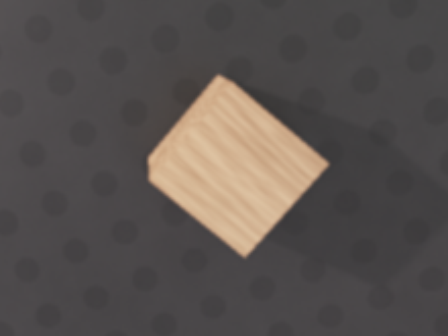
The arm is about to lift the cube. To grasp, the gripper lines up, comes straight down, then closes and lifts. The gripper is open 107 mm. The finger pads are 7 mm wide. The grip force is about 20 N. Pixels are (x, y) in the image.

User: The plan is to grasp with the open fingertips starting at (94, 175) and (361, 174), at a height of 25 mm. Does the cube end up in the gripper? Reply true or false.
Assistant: true
